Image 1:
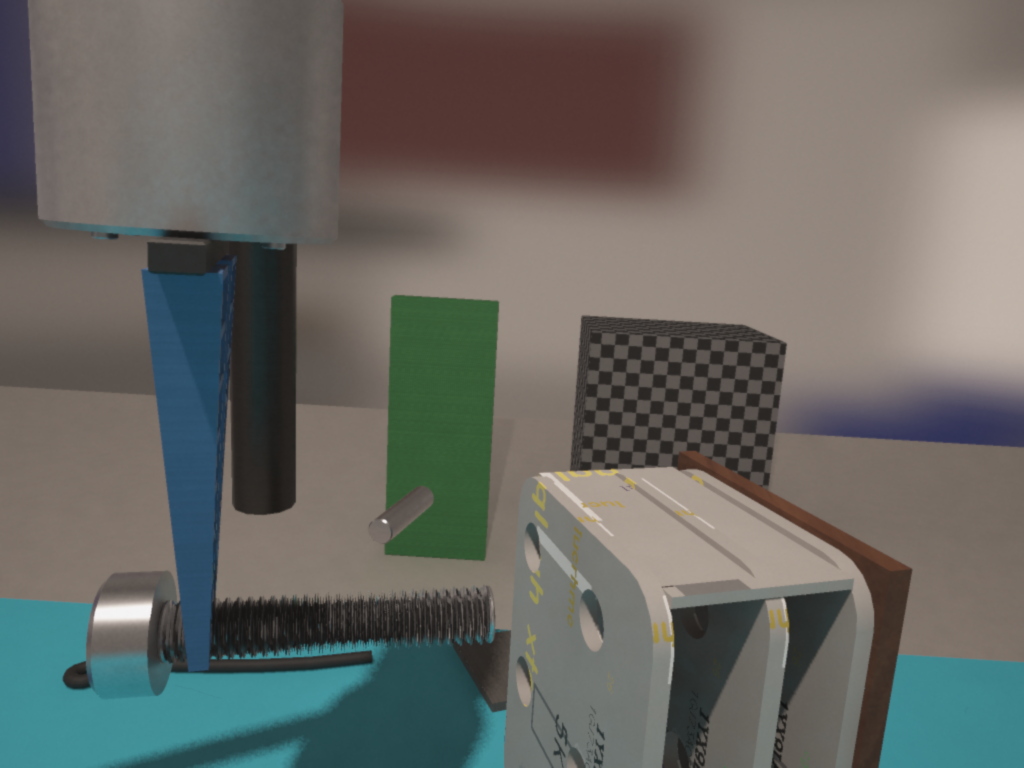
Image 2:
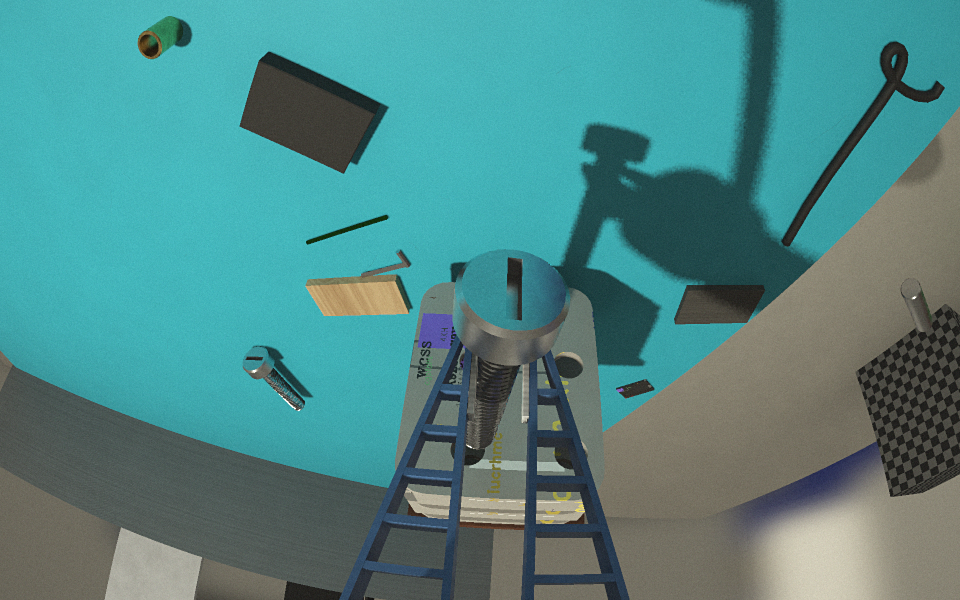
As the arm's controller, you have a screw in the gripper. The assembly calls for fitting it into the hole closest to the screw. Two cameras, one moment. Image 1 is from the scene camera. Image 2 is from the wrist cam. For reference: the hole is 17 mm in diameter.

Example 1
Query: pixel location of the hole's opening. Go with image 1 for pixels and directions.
[591, 620]
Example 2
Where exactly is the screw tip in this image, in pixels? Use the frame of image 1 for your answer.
[490, 613]
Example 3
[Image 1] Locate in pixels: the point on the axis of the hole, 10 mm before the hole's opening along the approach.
[558, 623]
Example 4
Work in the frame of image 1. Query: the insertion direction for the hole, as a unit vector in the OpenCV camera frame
[0.95, -0.01, 0.31]
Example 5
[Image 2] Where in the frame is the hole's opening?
[467, 449]
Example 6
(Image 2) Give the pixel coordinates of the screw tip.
[477, 433]
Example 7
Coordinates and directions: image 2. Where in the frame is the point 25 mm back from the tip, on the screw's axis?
[483, 409]
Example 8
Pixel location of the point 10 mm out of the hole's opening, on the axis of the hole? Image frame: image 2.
[466, 442]
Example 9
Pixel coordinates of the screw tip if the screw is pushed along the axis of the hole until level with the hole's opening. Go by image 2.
[478, 454]
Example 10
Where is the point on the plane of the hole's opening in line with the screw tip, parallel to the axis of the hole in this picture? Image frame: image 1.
[584, 604]
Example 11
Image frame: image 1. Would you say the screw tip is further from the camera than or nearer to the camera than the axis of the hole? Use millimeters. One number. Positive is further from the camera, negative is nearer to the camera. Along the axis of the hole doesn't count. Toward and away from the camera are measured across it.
3.5
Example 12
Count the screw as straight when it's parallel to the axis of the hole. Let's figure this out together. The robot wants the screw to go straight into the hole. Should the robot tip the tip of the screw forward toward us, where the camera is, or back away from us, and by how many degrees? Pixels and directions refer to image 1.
Back away from us, 6 degrees.
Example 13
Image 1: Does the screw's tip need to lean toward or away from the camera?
It needs to lean away from the camera.
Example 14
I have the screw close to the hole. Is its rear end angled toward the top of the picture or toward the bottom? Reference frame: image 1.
Top
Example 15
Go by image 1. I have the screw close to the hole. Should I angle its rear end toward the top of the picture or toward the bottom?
Bottom
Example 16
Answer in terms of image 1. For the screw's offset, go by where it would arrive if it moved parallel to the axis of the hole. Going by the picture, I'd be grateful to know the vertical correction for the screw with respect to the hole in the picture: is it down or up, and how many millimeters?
Down, 4.5 mm
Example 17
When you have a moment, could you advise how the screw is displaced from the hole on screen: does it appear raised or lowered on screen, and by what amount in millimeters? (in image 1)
Raised, 4.5 mm
